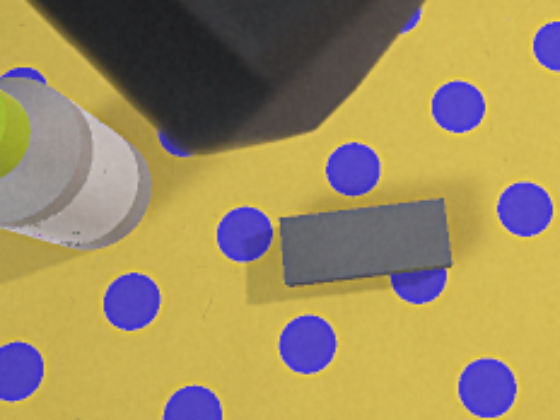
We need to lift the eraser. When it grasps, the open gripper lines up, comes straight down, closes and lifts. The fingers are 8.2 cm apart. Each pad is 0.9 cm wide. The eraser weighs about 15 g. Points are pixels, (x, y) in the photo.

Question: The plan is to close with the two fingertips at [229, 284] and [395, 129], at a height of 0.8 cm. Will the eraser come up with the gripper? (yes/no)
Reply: no
